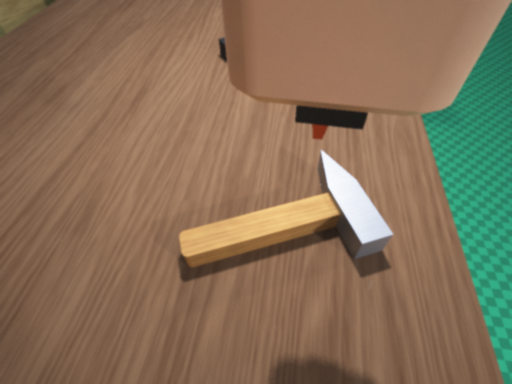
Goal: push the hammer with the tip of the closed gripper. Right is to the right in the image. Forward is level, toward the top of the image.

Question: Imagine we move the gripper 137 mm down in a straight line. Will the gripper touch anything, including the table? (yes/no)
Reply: no
